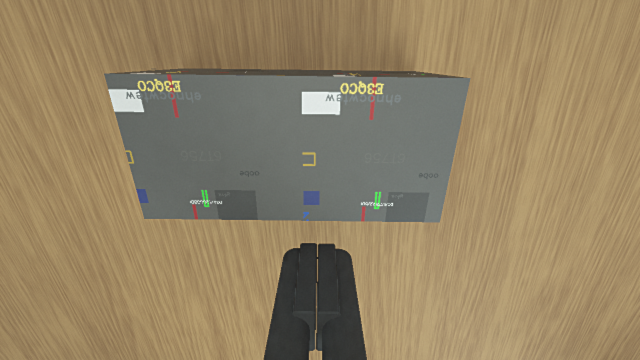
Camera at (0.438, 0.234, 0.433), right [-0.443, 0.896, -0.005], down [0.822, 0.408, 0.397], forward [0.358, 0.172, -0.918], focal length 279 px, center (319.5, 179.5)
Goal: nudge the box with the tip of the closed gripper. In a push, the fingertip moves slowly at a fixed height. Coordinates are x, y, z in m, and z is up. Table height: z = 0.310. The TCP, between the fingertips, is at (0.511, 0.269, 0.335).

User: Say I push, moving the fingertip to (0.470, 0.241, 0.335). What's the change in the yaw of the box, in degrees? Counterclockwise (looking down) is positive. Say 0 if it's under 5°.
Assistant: 0
